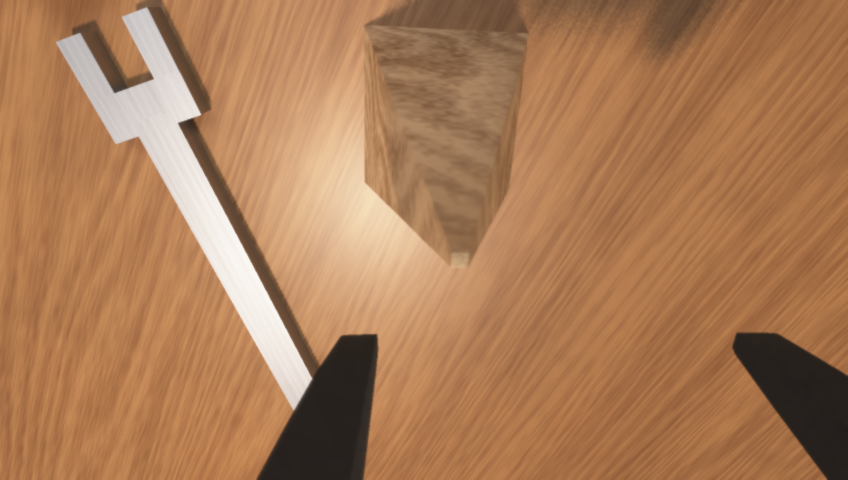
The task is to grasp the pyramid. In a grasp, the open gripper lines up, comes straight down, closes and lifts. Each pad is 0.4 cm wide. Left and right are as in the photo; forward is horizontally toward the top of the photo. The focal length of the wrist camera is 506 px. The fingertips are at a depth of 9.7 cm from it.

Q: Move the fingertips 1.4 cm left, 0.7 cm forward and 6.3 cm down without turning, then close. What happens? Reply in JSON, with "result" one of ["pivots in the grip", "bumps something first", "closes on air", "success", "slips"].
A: {"result": "success"}
